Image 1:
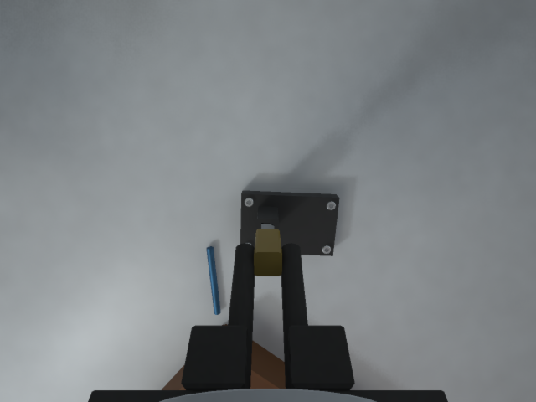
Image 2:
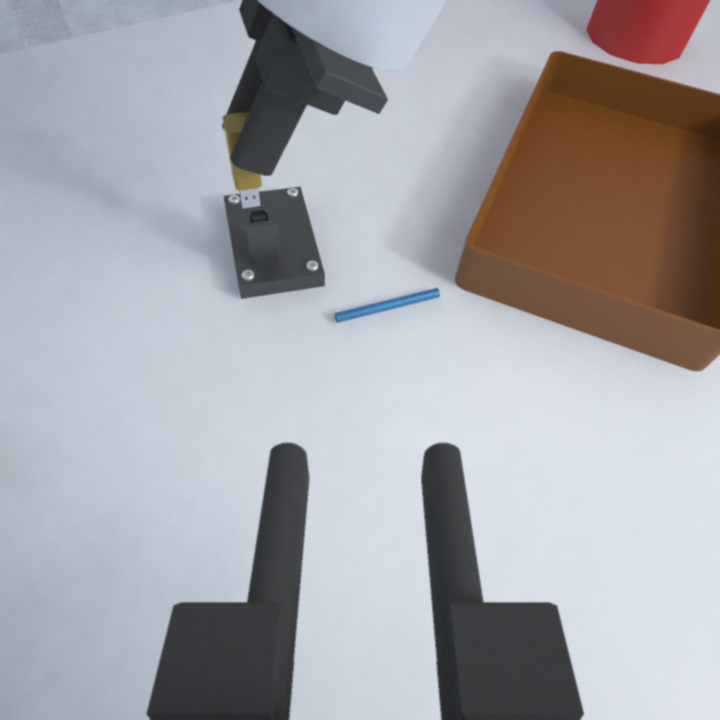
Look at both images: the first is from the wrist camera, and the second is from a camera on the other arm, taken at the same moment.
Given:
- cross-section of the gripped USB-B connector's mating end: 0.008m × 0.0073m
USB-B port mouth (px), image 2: (258, 216)
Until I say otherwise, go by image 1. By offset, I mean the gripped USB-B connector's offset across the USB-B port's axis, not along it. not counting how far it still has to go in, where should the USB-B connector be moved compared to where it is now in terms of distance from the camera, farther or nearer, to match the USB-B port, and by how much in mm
farther, 2.9 mm
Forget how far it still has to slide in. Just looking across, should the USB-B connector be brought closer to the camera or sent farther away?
farther away
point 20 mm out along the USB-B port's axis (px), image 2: (254, 182)
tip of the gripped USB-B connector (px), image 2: (250, 202)
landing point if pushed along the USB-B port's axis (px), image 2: (252, 216)
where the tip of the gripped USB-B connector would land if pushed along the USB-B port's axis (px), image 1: (267, 225)
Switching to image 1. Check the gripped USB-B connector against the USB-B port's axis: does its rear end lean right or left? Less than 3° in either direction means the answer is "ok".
ok
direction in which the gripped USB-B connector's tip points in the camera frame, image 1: [0.00, -0.26, 0.97]
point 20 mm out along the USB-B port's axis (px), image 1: (267, 243)
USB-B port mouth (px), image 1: (267, 229)
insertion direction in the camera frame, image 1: [0.00, -0.26, 0.97]
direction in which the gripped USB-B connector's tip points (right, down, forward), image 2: [-0.06, 0.54, 0.84]
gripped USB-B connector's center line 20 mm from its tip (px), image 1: (267, 244)
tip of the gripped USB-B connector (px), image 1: (267, 230)
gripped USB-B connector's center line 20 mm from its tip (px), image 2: (245, 165)
